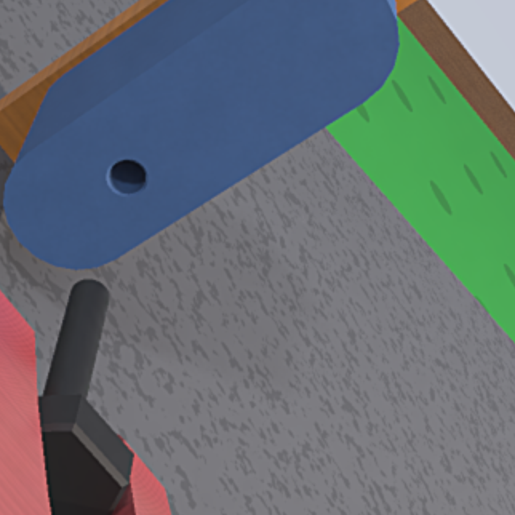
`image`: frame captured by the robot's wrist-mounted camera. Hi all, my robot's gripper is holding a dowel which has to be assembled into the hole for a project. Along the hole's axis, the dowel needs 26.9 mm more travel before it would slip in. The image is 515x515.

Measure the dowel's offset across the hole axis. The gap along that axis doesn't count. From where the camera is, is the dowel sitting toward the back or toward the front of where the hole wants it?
back

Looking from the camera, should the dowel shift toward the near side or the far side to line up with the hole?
Near side

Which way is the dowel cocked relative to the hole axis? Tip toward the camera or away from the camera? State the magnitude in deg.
Toward, 4 degrees

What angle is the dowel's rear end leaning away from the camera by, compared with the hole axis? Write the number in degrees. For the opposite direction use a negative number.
4
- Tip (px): (89, 296)
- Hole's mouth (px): (127, 178)
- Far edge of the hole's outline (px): (122, 194)
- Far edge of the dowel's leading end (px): (85, 311)
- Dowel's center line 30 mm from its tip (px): (46, 469)
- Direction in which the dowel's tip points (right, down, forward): [0.16, -0.55, 0.82]
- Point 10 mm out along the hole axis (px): (117, 213)
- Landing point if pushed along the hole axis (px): (120, 192)
